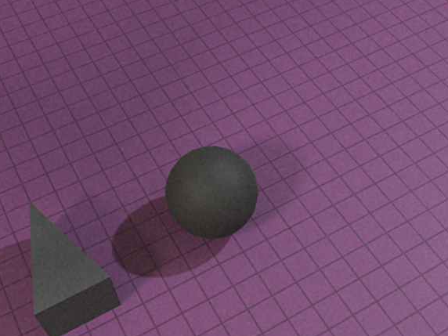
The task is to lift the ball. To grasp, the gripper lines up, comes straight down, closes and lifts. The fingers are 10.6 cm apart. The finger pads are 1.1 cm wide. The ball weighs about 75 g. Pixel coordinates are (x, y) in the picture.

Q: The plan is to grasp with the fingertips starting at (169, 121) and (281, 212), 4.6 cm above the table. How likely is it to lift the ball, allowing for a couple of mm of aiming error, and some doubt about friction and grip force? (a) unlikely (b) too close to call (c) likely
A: b
